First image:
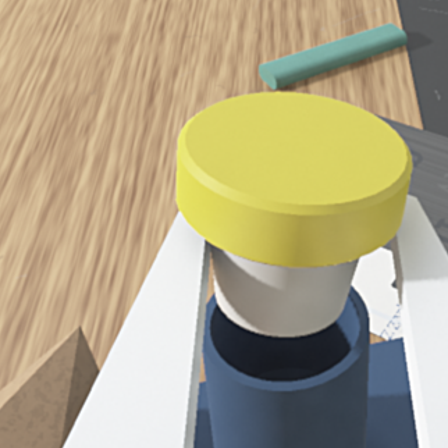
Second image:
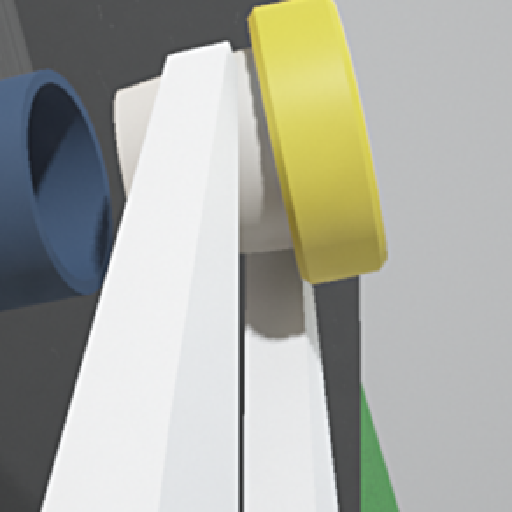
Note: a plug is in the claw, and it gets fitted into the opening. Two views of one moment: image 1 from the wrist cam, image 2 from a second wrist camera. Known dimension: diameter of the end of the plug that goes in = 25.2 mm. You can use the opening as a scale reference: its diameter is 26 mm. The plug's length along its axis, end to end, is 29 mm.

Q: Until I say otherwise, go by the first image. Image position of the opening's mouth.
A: [285, 321]

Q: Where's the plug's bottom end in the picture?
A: [280, 291]

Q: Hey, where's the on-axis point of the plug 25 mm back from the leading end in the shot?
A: [294, 162]

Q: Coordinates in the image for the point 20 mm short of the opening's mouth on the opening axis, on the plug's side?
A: [281, 235]

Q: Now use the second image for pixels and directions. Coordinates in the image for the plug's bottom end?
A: [135, 174]

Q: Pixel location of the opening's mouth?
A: [70, 180]

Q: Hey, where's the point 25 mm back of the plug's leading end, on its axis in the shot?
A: [330, 135]

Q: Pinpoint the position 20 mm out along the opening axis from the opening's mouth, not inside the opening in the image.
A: [218, 148]

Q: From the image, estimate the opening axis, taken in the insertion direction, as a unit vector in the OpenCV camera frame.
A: [-0.96, 0.22, 0.18]

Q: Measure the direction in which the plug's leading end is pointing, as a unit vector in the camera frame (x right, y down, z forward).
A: [-0.98, 0.20, 0.03]

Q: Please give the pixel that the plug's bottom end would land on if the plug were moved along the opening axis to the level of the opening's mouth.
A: [67, 189]

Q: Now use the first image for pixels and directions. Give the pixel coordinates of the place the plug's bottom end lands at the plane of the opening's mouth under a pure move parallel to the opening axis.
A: [282, 330]

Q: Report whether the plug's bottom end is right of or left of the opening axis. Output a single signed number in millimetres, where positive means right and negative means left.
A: -0.5

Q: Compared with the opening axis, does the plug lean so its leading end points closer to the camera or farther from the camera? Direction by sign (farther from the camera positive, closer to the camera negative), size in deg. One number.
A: -6

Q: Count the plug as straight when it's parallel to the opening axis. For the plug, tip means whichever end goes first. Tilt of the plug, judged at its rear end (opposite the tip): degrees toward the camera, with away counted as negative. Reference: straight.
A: -6°

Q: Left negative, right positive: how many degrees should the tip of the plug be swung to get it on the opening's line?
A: 7°

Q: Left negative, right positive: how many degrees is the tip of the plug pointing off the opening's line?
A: -7°

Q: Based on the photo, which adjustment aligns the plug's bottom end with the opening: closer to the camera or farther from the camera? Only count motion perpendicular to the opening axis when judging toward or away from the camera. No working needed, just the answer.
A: farther
